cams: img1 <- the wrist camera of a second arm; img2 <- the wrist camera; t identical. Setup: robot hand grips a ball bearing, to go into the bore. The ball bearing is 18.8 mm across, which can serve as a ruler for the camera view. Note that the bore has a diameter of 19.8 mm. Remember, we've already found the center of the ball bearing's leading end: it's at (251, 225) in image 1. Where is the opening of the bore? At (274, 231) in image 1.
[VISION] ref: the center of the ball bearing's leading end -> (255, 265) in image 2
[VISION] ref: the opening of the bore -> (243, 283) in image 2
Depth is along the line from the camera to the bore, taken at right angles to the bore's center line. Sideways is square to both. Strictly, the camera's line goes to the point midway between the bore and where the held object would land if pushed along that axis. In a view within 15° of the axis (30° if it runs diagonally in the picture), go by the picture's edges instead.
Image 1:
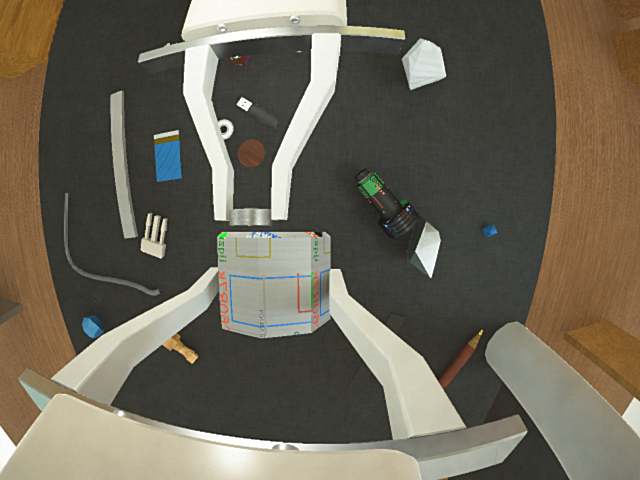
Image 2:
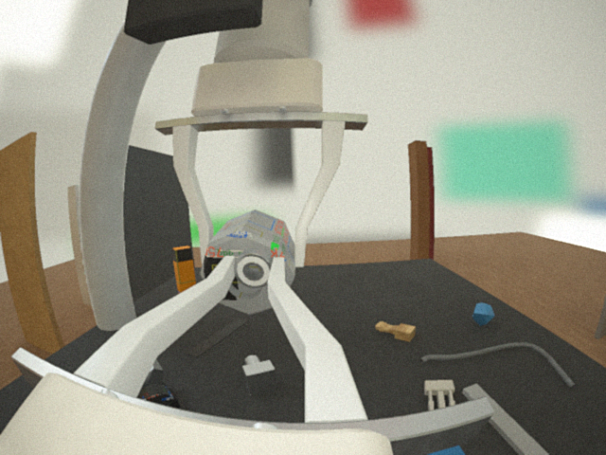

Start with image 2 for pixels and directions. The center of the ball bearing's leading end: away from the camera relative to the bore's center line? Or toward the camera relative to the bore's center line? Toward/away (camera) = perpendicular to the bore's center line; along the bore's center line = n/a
Toward

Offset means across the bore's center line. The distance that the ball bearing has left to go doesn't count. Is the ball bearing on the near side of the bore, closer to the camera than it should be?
Yes

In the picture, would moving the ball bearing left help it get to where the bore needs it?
Yes

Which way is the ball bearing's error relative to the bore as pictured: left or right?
Right
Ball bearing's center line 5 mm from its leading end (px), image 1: (251, 213)
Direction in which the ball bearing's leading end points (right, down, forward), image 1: [0.00, 1.00, 0.02]
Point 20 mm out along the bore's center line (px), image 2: (235, 305)
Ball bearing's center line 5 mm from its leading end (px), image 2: (253, 270)
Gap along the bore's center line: 2.7 mm
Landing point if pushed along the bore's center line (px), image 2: (256, 263)
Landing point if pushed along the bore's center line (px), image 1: (251, 232)
